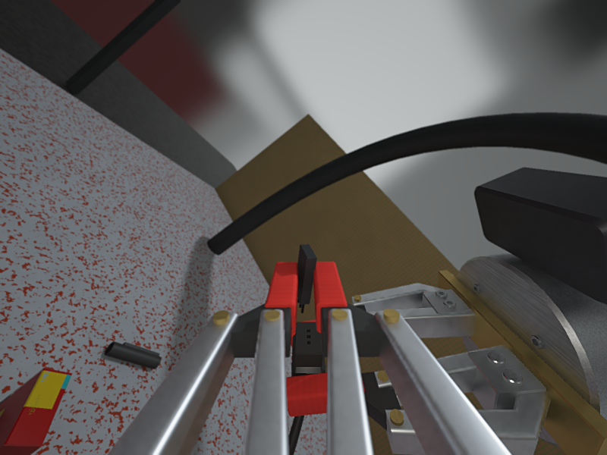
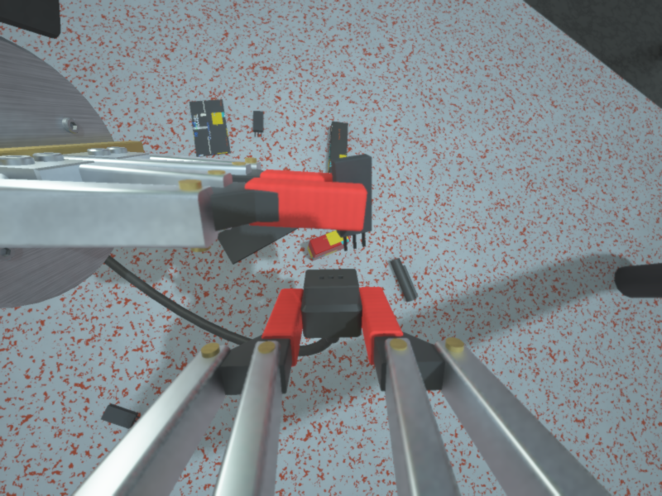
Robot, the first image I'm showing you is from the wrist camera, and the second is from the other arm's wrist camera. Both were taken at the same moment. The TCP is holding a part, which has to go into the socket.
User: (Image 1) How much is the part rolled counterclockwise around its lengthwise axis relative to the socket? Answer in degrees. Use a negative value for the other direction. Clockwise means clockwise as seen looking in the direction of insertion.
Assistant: 16

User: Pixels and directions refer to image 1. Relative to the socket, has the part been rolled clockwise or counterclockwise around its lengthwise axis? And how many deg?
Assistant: 16° counterclockwise
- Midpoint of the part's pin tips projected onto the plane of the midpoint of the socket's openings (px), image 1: (300, 322)
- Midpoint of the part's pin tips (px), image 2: (354, 248)

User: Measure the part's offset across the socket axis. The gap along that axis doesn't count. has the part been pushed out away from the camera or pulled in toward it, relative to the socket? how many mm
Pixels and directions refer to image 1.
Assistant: pushed out away from the camera, 8.8 mm
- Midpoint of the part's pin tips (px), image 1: (300, 307)
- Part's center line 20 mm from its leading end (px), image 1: (304, 273)
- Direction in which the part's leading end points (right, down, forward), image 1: [-0.12, 0.90, 0.42]

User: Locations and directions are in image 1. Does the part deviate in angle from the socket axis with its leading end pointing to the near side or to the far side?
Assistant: Far side

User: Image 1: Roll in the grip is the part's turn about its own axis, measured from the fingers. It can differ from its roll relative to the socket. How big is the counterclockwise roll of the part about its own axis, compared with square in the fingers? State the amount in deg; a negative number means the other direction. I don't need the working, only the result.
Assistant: 15
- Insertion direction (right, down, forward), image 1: [-0.01, 0.93, 0.36]
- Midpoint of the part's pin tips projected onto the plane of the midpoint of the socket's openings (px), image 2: (354, 270)
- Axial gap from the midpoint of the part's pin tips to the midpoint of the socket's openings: 9.6 mm
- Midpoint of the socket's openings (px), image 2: (331, 277)
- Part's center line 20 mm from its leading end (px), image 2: (352, 196)

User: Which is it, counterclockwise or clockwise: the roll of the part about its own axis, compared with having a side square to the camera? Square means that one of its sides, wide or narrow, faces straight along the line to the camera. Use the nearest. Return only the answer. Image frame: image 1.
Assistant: Counterclockwise

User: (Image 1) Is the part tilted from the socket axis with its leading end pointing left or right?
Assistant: Left

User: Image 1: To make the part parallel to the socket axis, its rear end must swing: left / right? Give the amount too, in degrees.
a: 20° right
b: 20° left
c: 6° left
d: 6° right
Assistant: c
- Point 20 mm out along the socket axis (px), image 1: (309, 301)
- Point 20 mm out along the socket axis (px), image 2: (329, 226)
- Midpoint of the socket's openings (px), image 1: (308, 336)
